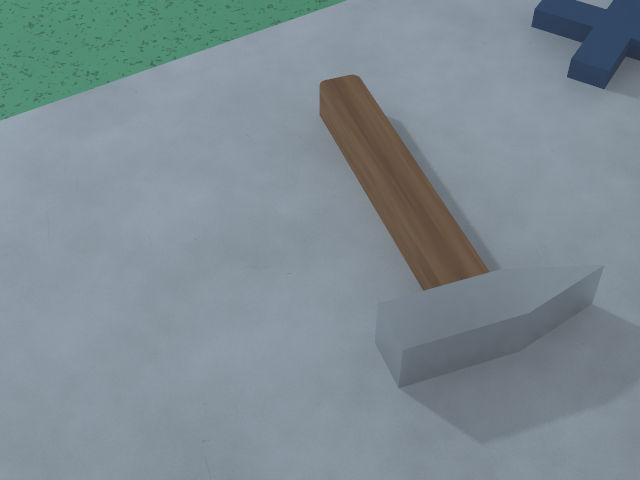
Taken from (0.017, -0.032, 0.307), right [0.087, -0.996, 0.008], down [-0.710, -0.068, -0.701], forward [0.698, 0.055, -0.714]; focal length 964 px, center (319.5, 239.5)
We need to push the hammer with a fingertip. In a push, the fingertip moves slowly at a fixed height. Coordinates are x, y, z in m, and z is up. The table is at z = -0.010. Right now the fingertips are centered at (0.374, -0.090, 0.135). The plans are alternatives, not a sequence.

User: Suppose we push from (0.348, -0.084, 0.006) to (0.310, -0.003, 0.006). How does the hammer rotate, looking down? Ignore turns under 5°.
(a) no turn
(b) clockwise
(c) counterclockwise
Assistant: c

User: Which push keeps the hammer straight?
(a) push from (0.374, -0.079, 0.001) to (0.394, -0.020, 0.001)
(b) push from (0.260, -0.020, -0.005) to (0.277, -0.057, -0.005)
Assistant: (b)

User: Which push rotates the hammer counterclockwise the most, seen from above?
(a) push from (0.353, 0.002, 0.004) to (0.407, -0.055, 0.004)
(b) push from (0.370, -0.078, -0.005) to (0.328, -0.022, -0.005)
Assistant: (b)

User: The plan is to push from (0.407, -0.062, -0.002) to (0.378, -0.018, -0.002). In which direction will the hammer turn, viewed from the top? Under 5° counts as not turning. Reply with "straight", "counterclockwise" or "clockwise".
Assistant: counterclockwise

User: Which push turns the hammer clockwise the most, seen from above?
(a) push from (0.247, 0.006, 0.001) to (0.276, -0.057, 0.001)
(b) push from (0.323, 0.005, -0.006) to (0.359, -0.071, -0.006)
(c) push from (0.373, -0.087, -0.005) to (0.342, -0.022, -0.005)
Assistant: (b)
